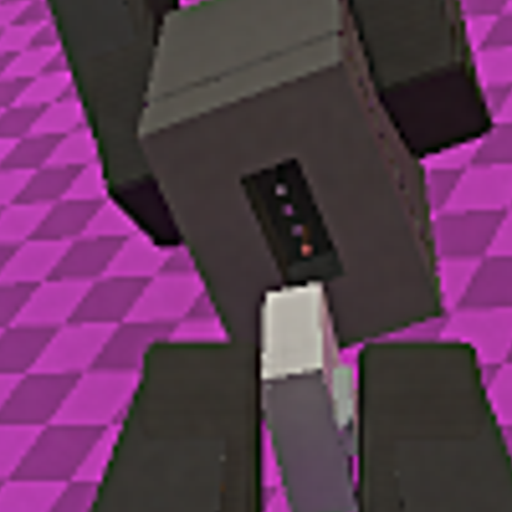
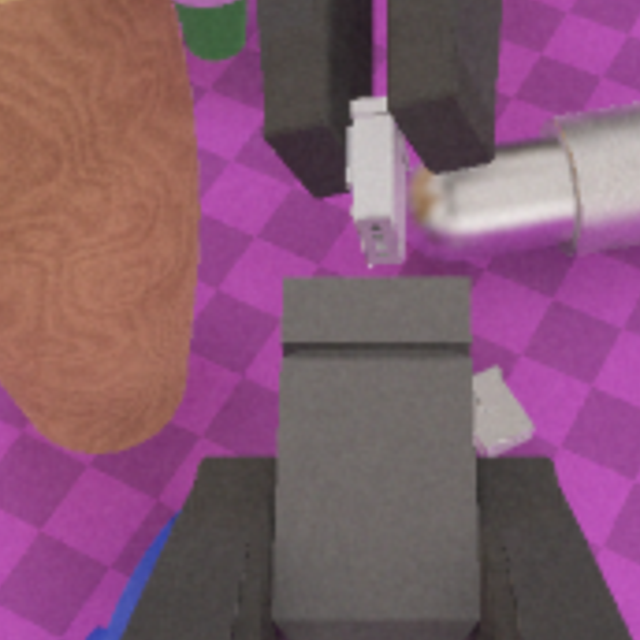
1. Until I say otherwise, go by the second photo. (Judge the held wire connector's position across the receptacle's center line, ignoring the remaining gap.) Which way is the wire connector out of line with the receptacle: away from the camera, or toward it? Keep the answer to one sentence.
It is out of line away from the camera.
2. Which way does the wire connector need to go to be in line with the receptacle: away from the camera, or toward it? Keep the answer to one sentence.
It needs to go toward the camera.
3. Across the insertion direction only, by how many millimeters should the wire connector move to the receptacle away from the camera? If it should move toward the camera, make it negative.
-4.6 mm
